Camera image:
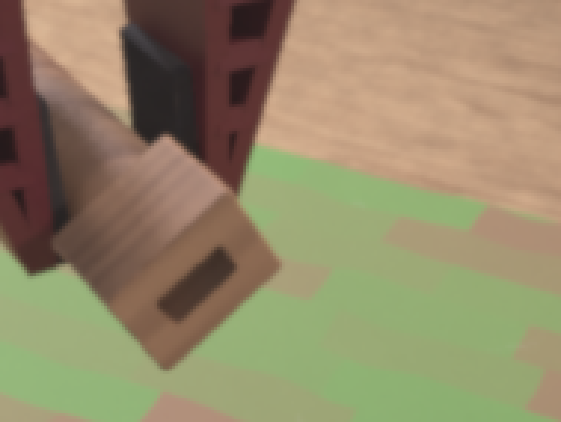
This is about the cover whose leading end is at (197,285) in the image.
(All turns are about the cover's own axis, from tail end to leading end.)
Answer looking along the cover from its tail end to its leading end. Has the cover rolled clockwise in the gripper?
yes
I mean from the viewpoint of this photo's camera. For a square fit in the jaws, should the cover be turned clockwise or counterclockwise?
clockwise
